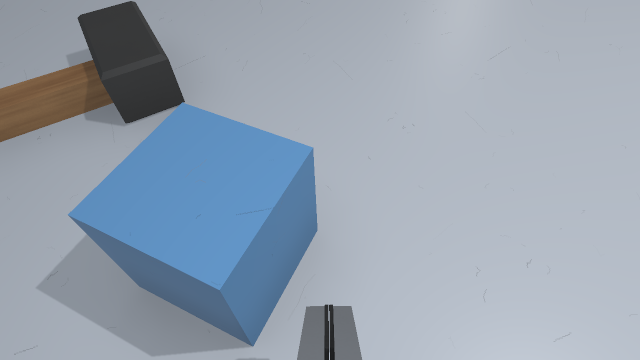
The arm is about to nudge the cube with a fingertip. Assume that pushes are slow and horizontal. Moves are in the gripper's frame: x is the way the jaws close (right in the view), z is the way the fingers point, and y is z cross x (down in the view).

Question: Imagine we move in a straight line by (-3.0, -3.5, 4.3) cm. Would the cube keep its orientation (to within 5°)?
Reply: No

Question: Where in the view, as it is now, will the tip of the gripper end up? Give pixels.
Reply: (255, 181)

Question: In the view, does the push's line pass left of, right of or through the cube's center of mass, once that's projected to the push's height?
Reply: Right of it

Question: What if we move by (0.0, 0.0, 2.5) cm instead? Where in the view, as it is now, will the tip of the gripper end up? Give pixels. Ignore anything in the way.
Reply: (329, 278)

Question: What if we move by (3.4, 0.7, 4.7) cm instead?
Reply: (405, 267)

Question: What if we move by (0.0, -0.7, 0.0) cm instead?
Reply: (328, 293)

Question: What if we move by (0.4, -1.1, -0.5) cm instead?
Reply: (343, 292)

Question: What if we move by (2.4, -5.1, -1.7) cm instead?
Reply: (422, 172)

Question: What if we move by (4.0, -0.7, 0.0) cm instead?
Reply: (452, 293)

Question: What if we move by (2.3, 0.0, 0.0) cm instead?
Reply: (400, 313)
